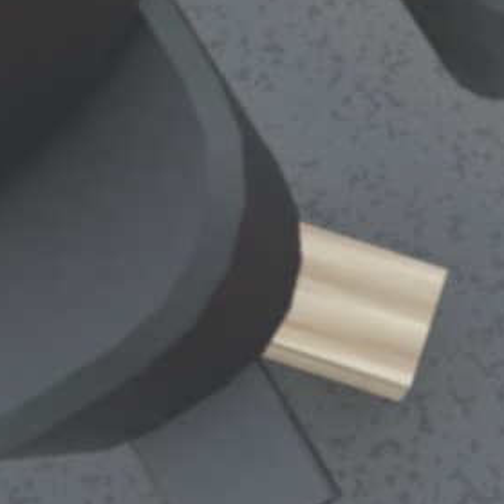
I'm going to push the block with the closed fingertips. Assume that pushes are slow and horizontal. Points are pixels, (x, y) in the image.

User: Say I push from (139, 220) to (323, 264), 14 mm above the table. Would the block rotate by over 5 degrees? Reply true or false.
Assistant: true
